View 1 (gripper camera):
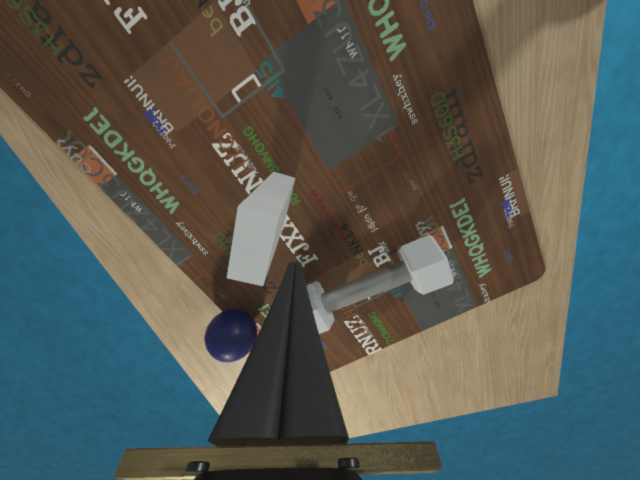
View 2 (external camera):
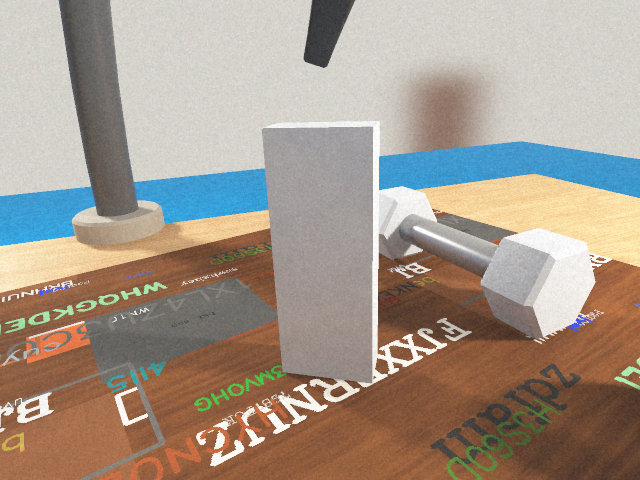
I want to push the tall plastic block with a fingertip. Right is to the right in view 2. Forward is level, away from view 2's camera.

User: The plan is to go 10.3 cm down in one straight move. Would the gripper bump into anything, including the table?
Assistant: Yes
